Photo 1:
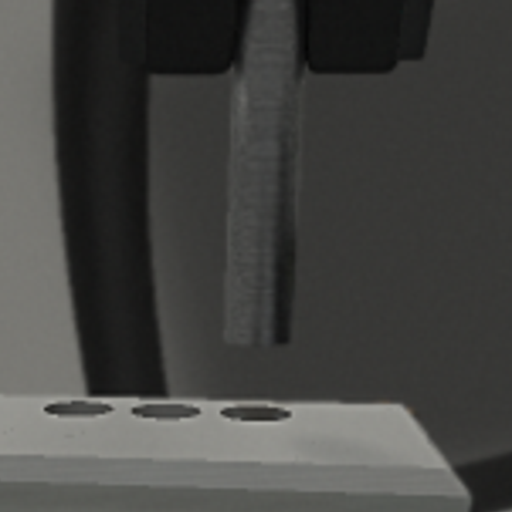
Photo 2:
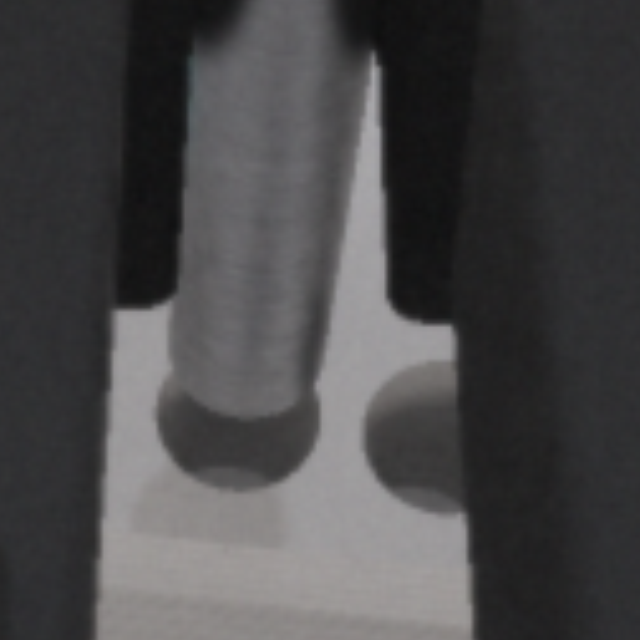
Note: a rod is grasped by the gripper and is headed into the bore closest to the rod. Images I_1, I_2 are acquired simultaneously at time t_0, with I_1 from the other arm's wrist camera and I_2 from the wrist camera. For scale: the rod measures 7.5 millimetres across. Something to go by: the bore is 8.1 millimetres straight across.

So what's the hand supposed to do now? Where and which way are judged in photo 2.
It's lined up and straight, so guide it straight in.
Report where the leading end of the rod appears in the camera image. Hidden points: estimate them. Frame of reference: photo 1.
(258, 341)
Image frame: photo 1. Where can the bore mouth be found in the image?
(255, 413)
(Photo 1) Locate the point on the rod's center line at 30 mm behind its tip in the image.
(269, 51)
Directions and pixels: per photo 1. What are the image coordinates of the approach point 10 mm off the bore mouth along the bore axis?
(258, 325)
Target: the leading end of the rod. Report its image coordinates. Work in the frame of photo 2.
(246, 344)
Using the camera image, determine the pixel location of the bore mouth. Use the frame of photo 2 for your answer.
(238, 414)
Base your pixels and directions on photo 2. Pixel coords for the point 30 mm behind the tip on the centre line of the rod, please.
(282, 28)
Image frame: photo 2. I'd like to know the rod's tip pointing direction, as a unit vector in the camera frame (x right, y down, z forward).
[-0.05, 0.51, 0.86]
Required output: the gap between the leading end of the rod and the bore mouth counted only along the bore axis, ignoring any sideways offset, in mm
8 mm
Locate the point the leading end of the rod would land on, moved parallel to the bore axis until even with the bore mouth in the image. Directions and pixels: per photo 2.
(238, 414)
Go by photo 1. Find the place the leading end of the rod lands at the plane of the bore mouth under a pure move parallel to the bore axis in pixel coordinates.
(255, 413)
